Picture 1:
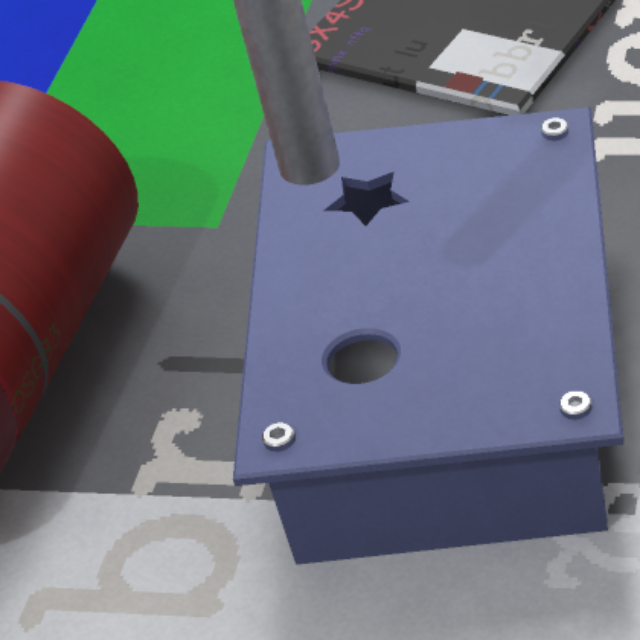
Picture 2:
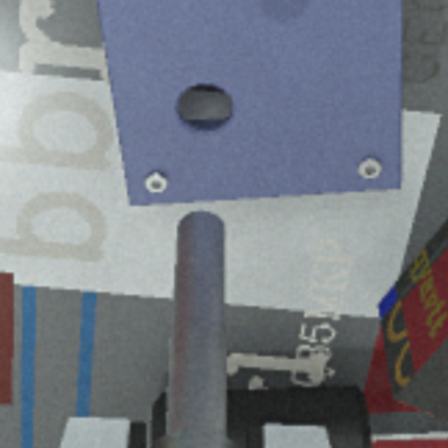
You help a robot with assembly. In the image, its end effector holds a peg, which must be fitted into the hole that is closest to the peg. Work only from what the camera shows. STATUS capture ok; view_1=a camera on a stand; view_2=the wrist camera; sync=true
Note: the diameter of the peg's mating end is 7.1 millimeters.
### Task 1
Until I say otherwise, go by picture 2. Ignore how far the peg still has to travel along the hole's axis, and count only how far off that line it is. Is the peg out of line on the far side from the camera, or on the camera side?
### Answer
On the far side from the camera, 0.8 mm.

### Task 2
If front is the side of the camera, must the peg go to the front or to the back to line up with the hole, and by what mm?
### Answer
To the front, 0.8 mm.
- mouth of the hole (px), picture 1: (361, 355)
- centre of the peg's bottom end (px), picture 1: (309, 165)
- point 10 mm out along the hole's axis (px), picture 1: (346, 298)
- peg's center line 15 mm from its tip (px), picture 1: (282, 57)
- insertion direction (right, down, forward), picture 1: [0.05, 0.68, 0.74]
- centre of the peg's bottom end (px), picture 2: (201, 230)
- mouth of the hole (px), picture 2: (205, 109)
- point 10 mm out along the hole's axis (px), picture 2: (204, 142)
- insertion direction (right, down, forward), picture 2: [0.04, -0.57, 0.82]
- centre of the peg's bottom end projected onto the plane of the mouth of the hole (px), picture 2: (205, 114)
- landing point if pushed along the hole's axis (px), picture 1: (360, 360)
